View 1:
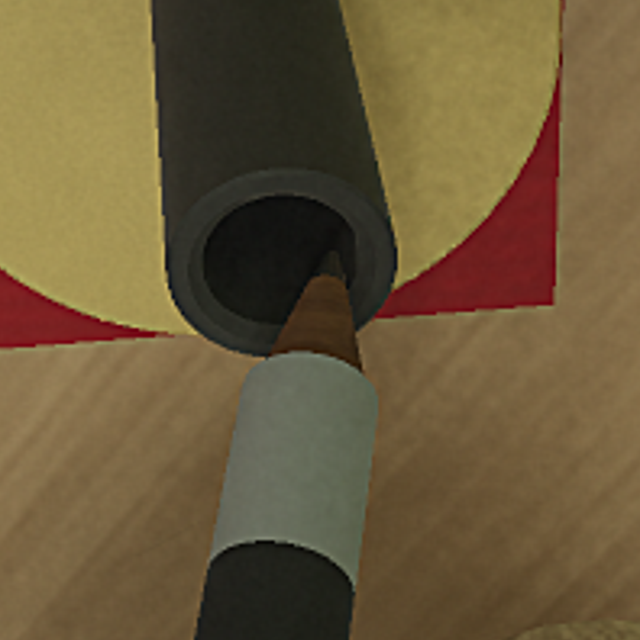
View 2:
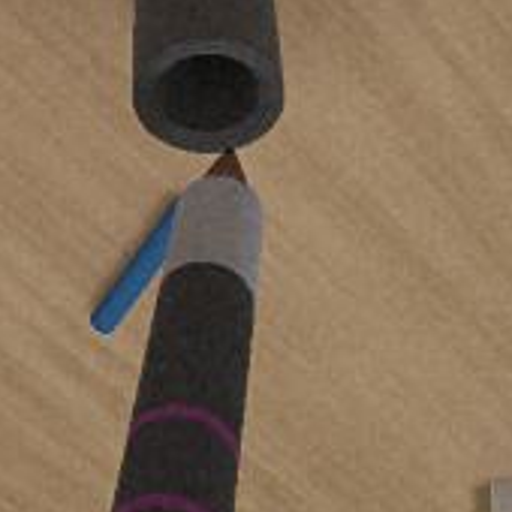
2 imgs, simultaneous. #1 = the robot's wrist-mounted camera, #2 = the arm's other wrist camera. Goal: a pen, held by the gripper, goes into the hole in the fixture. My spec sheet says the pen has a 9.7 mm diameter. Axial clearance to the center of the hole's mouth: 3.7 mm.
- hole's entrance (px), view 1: [281, 269]
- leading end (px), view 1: [332, 254]
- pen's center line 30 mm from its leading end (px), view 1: [282, 574]
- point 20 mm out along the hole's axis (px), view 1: [304, 428]
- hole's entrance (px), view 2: [208, 99]
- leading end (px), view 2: [230, 149]
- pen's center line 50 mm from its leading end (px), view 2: [185, 435]
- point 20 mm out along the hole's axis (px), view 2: [214, 225]
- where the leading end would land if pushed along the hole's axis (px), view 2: [229, 127]
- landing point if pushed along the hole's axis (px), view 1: [327, 228]
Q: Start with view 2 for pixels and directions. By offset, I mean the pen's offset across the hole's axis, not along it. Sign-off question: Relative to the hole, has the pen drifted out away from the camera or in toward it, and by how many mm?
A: Out away from the camera, 5 mm
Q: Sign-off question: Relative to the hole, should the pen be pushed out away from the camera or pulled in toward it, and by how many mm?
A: In toward the camera, 5 mm
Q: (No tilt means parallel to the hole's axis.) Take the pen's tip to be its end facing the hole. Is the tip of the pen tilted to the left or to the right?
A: The tip is tilted to the right.
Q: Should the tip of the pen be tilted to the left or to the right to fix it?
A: The tip should be tilted to the left.
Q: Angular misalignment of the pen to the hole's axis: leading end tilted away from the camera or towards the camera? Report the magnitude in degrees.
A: away, 15°
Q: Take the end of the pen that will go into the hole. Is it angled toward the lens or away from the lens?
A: Away from the lens
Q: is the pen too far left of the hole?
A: no
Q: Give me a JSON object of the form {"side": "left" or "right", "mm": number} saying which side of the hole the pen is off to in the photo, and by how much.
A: {"side": "right", "mm": 2}
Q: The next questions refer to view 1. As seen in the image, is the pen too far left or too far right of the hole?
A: Too far right
